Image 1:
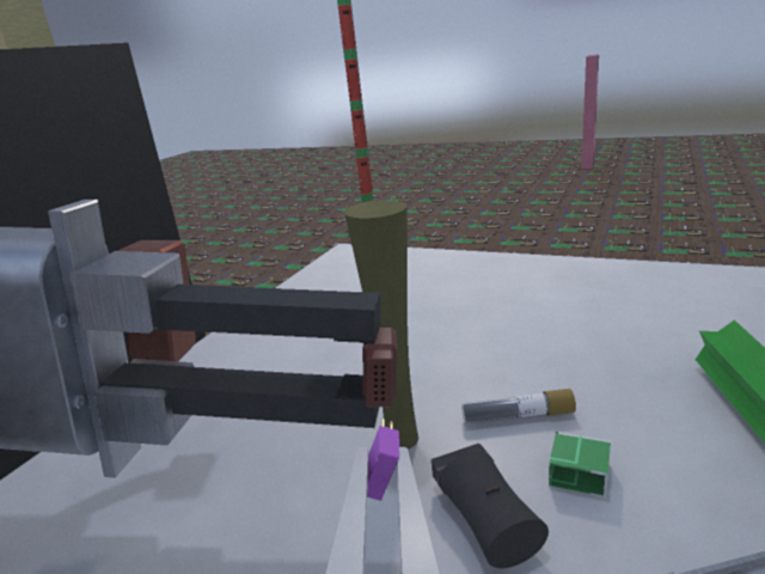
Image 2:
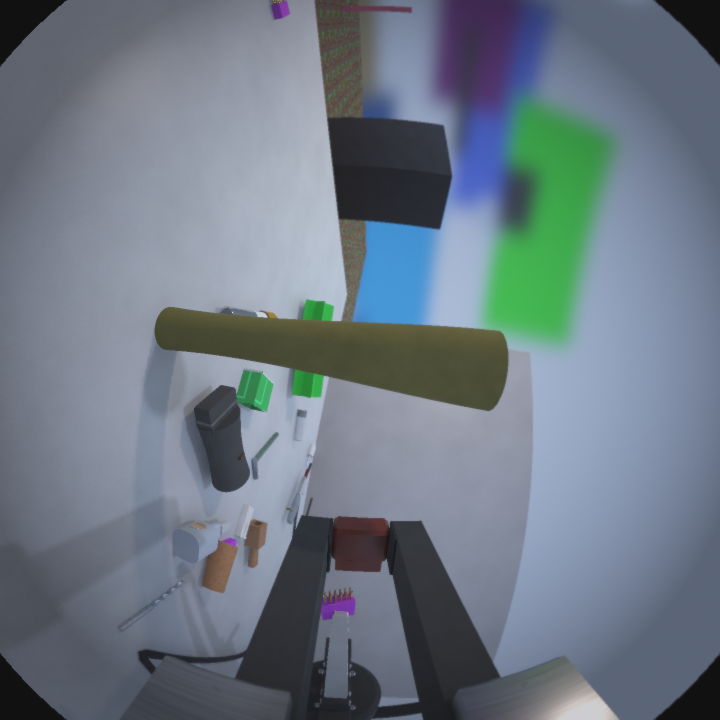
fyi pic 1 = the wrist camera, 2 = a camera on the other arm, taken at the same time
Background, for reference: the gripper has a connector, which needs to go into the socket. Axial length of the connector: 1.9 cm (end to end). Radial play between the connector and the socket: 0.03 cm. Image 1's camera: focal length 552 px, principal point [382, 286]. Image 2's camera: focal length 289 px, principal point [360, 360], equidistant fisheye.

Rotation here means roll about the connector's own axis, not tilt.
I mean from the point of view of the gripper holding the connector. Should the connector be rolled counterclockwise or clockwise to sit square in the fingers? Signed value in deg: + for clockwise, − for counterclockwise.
-19
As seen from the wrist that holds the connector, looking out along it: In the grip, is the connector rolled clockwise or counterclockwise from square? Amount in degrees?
Clockwise, 19 deg
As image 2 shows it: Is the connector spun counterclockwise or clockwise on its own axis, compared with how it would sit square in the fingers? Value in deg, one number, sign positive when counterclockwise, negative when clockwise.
19
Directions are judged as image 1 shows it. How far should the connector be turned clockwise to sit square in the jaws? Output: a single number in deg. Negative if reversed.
-19
